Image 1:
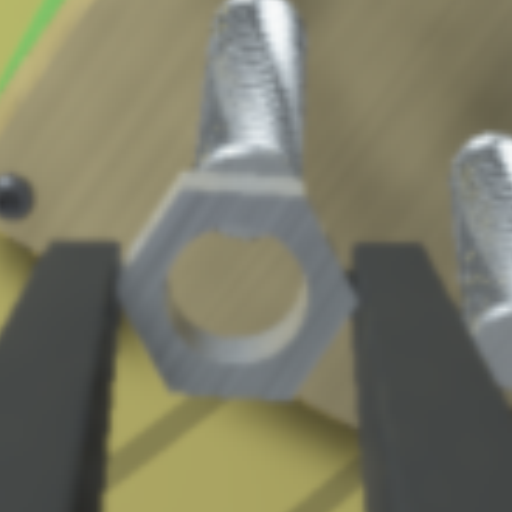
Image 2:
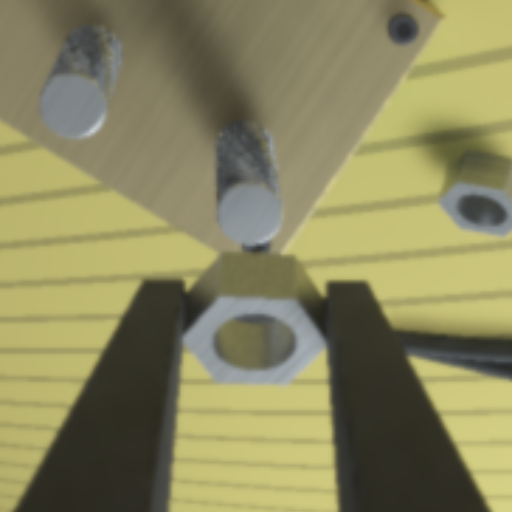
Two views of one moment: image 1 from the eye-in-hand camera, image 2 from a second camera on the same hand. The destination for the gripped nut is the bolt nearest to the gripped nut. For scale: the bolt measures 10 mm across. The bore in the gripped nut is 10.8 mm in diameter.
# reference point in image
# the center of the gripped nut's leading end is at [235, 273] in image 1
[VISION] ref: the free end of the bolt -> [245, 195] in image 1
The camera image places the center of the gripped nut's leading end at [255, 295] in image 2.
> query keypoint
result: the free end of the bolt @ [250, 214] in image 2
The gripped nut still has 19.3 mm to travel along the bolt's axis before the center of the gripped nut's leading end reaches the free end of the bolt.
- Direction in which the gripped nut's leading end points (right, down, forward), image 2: [-0.01, -0.52, 0.85]
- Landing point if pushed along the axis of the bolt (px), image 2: [250, 241]
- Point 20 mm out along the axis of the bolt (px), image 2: [254, 268]
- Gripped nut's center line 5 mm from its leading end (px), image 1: [235, 286]
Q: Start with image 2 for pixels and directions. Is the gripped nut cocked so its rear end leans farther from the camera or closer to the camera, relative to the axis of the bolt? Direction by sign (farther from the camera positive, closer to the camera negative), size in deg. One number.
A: 21
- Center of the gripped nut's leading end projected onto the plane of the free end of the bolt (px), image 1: [245, 154]
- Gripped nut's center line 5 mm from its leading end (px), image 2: [254, 323]
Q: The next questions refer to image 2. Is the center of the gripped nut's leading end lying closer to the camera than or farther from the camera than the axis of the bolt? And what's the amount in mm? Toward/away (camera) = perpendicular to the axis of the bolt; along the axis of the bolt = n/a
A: Farther, 4.2 mm
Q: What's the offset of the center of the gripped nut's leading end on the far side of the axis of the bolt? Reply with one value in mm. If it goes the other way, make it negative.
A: 4.2
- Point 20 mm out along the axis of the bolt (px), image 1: [236, 321]
